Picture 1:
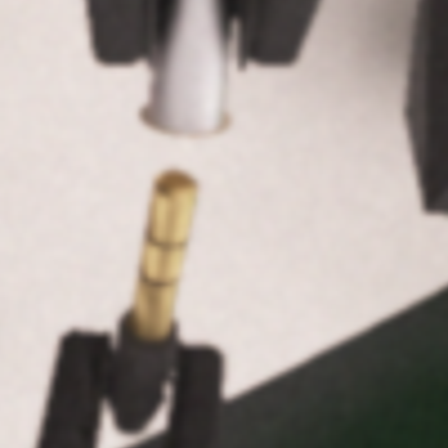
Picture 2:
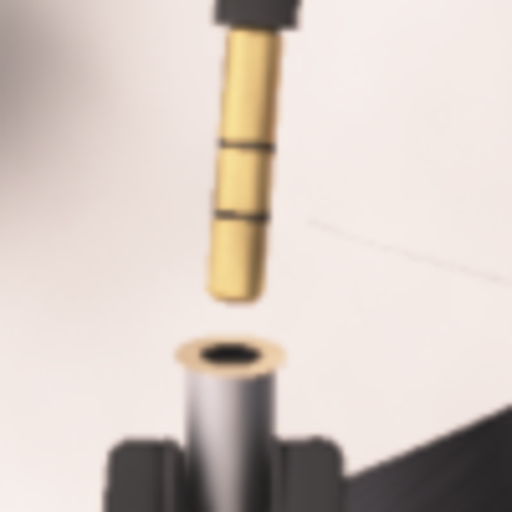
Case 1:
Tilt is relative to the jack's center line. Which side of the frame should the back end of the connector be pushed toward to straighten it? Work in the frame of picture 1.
Right
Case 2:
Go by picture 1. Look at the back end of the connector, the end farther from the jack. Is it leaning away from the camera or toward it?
Away
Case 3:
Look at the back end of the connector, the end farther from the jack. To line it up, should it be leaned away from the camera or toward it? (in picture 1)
Toward it
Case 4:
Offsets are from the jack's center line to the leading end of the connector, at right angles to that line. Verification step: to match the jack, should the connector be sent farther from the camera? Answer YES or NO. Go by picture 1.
YES
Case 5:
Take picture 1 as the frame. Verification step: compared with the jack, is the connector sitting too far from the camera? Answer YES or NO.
NO
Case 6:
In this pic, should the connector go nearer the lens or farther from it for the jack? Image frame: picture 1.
Farther
